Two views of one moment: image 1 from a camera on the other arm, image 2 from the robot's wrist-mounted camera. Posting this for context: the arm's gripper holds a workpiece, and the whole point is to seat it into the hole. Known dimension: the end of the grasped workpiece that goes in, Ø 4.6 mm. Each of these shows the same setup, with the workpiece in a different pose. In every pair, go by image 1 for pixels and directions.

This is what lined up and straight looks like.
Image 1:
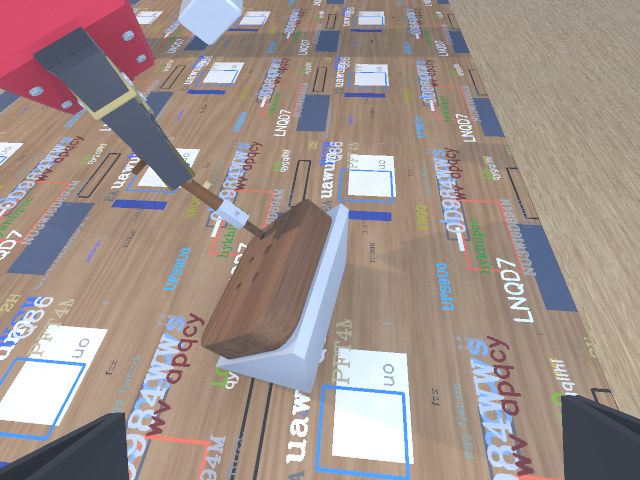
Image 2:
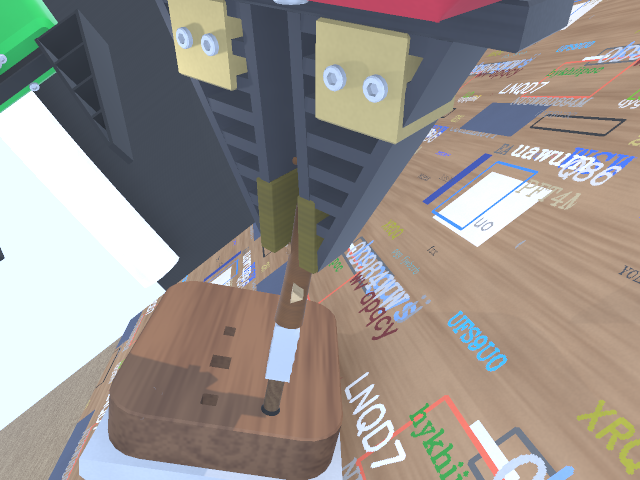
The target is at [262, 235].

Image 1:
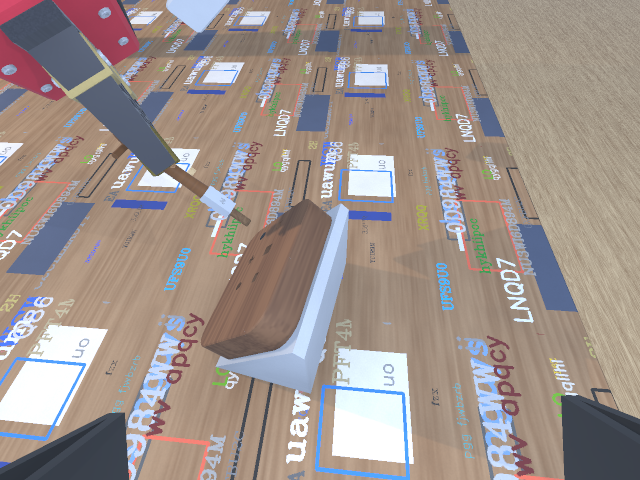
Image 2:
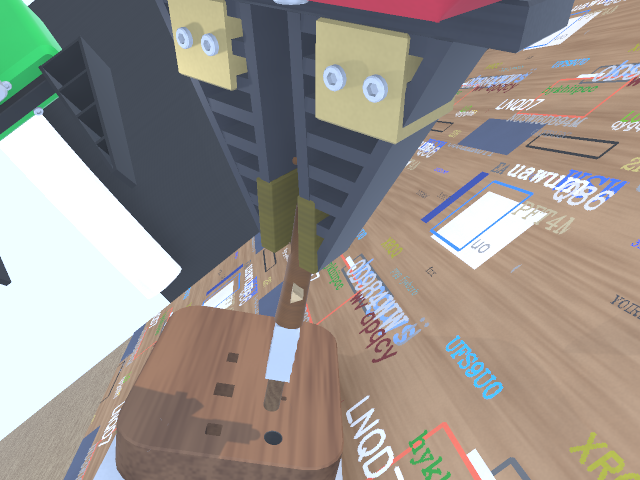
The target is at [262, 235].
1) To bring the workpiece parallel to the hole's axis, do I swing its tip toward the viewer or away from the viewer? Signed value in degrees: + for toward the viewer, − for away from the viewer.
-1
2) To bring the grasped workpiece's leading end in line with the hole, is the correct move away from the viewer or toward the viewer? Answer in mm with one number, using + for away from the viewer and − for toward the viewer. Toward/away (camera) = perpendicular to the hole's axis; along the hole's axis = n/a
2
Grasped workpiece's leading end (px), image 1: [248, 223]
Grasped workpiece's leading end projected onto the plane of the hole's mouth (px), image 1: [264, 234]

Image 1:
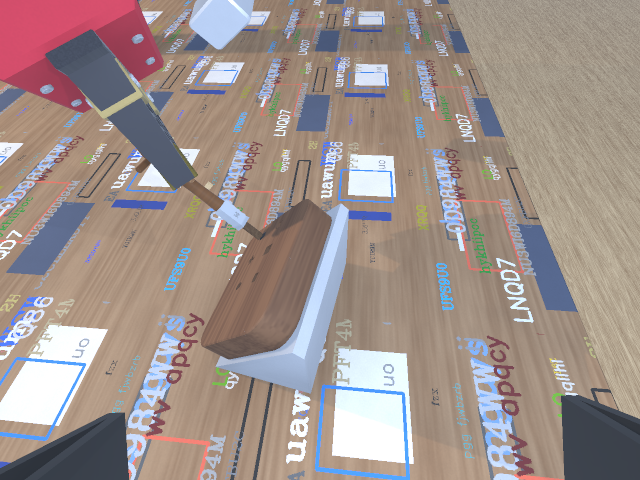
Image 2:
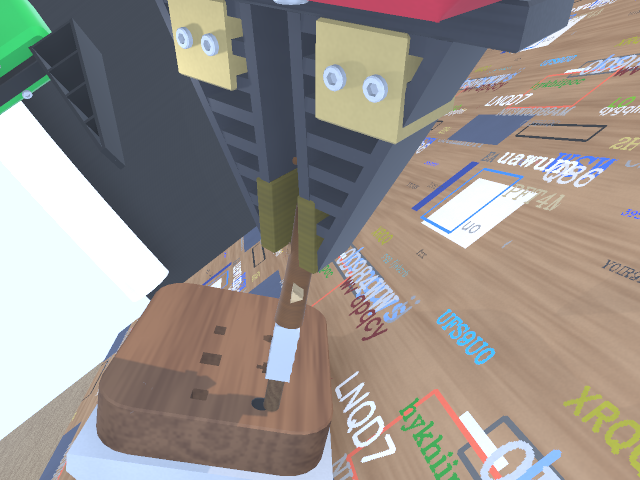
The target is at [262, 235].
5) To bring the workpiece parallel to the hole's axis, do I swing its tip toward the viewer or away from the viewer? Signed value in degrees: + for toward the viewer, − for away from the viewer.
-1
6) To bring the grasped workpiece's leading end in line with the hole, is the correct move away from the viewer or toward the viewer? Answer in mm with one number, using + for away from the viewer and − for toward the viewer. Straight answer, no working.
-3
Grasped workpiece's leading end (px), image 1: [260, 236]
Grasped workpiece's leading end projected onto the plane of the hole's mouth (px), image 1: [260, 237]

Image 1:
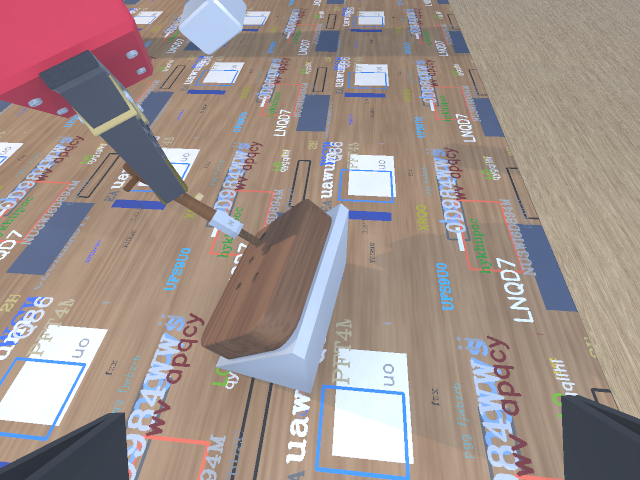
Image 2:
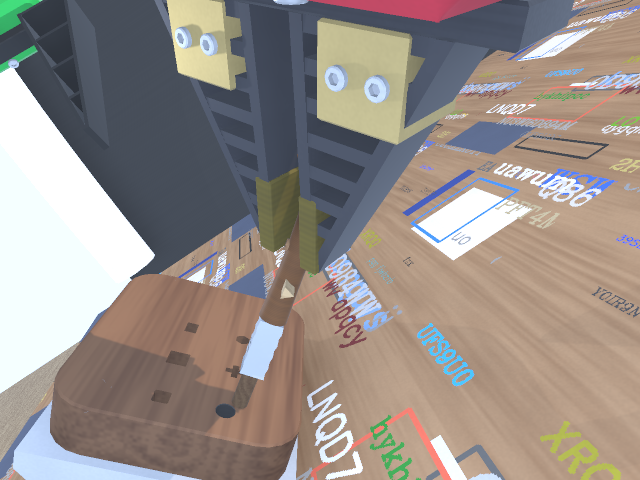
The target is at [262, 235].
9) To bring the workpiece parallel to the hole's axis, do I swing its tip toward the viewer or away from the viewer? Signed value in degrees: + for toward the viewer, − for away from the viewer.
-3
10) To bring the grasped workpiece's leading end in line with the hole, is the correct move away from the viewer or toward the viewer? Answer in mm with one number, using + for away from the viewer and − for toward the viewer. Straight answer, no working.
-1
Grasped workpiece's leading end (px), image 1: [257, 242]
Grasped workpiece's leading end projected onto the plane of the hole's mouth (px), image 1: [257, 242]

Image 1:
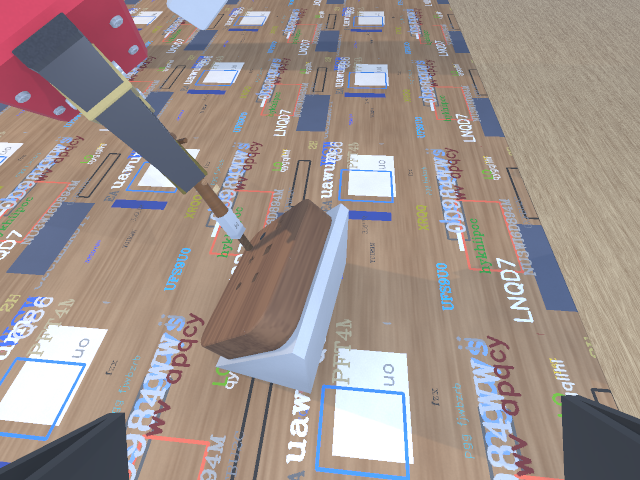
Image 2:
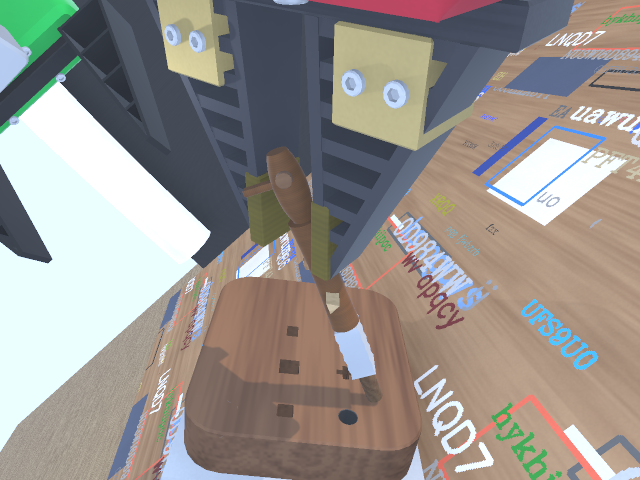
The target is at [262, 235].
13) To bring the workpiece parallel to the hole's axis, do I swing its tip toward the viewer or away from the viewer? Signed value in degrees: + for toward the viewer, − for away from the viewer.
21
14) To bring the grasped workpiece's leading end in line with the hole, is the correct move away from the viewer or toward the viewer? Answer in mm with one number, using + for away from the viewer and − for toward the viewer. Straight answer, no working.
-3
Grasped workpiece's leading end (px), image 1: [249, 248]
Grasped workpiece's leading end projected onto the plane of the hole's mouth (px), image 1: [251, 249]

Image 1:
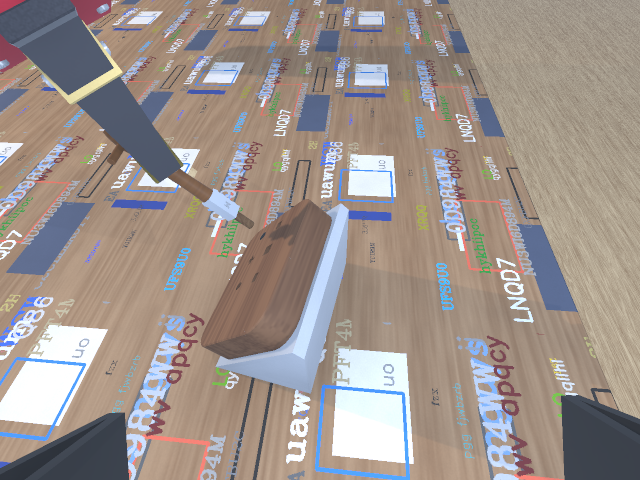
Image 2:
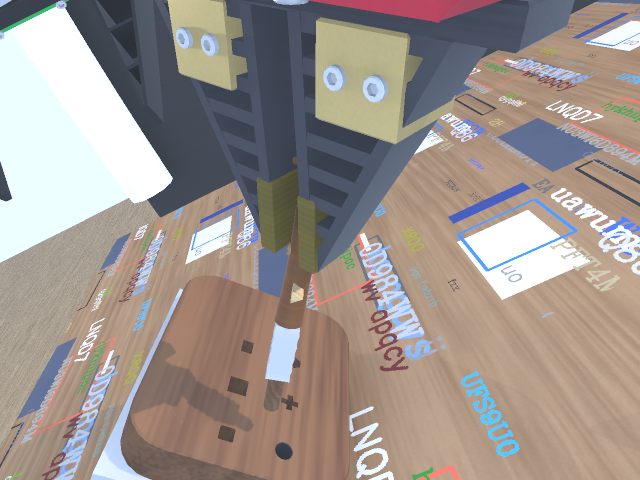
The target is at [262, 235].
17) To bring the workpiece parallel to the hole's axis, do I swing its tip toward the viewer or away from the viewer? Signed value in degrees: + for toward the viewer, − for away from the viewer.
15
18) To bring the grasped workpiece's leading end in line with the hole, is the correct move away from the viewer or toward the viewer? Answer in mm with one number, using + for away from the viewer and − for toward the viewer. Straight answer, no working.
10
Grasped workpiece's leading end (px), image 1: [251, 225]
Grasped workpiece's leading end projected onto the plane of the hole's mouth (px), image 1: [267, 236]
